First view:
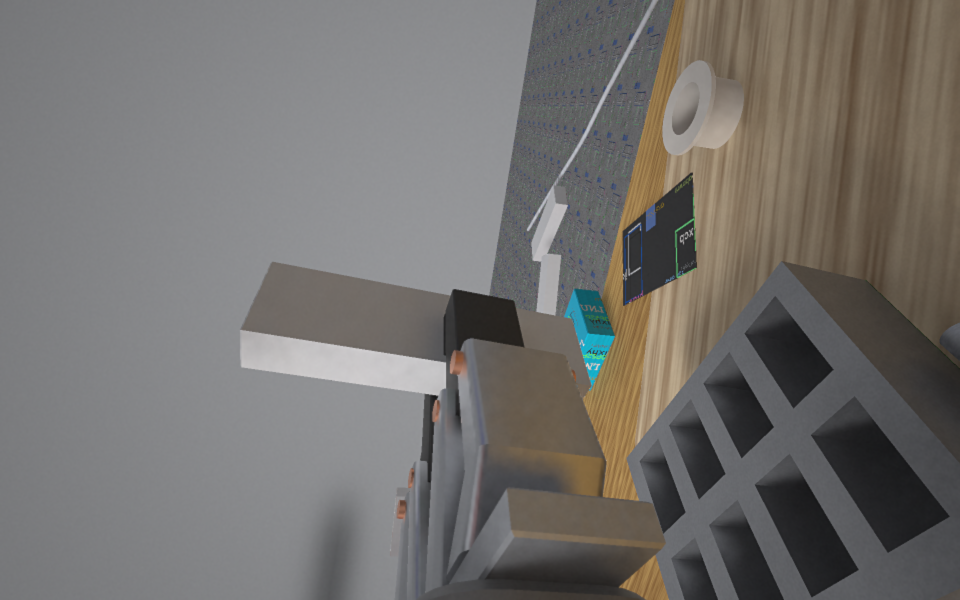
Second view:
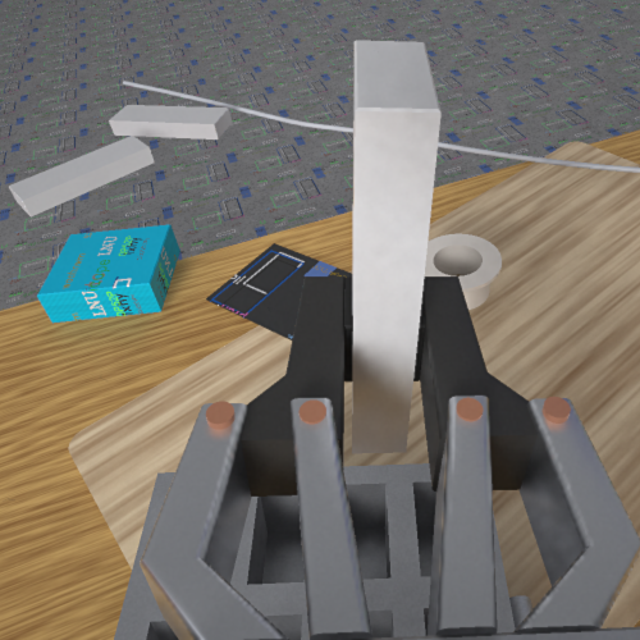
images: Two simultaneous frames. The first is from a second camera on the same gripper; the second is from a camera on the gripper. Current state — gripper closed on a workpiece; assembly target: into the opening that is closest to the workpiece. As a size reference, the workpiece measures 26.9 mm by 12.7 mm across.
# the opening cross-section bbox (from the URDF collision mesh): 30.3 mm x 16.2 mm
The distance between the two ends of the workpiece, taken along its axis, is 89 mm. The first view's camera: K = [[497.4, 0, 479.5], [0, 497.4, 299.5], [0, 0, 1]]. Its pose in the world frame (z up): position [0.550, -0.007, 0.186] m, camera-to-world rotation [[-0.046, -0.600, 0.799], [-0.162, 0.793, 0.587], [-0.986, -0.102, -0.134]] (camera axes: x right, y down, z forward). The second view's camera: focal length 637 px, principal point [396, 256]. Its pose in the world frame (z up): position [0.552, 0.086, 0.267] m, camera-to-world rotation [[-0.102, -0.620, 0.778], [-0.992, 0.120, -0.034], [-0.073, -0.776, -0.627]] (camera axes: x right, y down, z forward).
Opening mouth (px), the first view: [735, 402]
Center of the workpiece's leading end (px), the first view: [573, 364]
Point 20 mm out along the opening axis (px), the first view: [679, 394]
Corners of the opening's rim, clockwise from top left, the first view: [729, 351], [774, 427], [741, 458], [703, 383]
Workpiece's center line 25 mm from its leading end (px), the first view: [492, 351]
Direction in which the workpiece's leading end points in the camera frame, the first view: [0.96, 0.18, 0.22]
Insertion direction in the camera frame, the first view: [0.96, 0.18, 0.20]
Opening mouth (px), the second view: [362, 528]
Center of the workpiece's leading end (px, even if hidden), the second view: [377, 407]
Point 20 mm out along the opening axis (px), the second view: [361, 493]
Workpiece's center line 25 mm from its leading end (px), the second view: [380, 338]
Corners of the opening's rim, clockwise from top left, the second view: [336, 485], [386, 483], [390, 578], [334, 580]
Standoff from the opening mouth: 57.6 mm
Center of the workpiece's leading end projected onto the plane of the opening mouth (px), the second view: [375, 525]
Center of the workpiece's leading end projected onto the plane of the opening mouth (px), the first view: [741, 392]
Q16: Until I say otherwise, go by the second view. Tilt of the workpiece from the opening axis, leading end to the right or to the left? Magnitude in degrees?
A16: 1° left
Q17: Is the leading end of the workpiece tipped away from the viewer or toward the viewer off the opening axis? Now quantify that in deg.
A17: 1° away
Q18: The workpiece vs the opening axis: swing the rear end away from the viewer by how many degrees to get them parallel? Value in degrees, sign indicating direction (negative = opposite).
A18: 1
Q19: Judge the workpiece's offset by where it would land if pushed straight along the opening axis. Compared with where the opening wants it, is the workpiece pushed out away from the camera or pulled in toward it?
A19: Pushed out
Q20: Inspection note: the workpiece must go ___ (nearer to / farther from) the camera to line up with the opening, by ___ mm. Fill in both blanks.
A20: Nearer to, 1.0 mm
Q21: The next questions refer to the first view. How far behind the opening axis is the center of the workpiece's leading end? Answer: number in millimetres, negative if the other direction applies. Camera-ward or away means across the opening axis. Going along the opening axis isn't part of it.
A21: -2.3
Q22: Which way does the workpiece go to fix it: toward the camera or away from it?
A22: Away from the camera, 2.3 mm.
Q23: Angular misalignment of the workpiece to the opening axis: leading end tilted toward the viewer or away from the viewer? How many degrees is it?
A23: 2° away
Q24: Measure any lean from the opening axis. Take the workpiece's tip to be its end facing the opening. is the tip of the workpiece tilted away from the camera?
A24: yes
